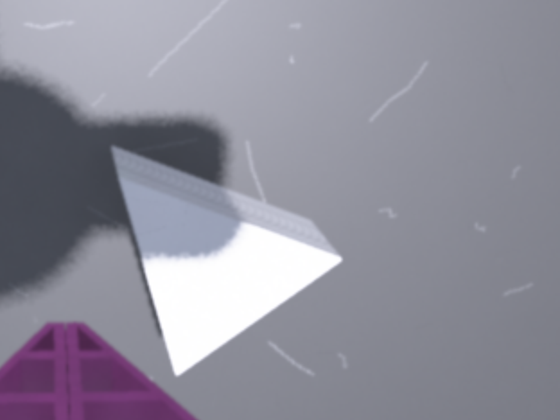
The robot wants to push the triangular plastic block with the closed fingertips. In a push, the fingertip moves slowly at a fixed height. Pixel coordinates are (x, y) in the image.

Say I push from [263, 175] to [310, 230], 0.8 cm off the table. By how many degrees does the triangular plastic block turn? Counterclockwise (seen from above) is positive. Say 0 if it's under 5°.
-16
